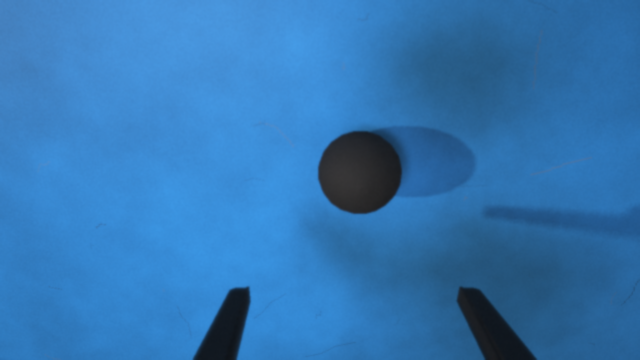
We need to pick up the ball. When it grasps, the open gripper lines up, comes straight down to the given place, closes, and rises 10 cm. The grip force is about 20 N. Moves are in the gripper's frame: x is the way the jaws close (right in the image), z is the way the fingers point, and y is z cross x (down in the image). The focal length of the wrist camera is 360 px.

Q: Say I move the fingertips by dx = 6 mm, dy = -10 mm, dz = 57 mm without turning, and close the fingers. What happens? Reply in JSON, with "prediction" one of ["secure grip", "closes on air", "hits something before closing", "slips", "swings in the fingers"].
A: {"prediction": "secure grip"}

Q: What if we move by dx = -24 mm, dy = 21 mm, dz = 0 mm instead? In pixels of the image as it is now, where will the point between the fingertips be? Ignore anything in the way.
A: (273, 347)

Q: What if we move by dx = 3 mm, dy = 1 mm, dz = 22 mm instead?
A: (355, 251)

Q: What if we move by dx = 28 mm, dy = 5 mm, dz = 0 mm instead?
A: (450, 306)

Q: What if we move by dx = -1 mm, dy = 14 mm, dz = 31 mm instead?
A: (342, 266)

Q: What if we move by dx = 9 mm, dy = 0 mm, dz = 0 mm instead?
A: (384, 293)

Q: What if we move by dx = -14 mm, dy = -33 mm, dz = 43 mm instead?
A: (307, 137)
